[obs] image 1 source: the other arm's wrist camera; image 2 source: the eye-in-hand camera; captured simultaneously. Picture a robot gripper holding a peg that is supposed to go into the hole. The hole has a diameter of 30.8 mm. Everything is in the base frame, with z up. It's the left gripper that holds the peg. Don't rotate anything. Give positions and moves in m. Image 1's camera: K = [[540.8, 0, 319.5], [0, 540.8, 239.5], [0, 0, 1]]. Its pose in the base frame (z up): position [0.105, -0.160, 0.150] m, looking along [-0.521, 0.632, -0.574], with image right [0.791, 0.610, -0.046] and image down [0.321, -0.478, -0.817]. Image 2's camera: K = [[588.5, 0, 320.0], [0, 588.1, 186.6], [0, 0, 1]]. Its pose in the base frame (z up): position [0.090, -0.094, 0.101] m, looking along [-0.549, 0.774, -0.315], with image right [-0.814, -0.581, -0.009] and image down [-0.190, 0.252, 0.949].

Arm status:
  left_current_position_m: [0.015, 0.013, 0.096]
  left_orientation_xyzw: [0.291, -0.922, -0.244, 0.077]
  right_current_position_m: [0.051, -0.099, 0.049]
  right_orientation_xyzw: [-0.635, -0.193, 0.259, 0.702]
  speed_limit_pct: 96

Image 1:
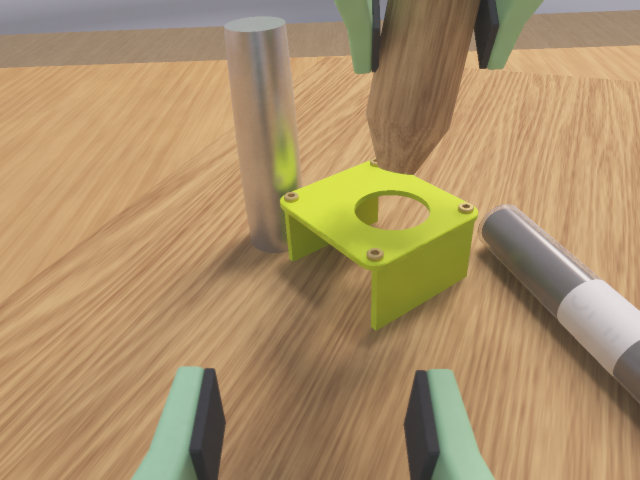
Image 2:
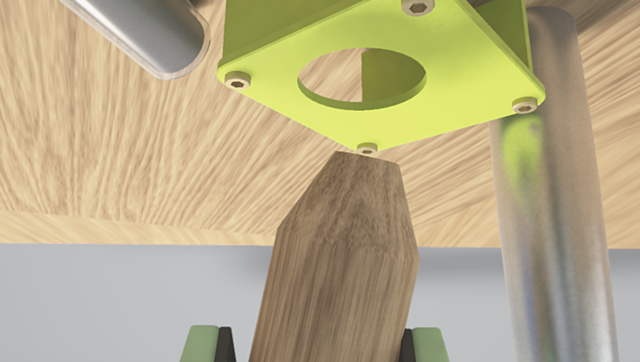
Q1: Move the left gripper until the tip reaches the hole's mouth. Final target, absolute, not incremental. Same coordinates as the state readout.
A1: [0.008, 0.023, 0.072]
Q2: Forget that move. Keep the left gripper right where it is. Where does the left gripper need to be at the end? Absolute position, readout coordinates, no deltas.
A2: [0.015, 0.013, 0.096]
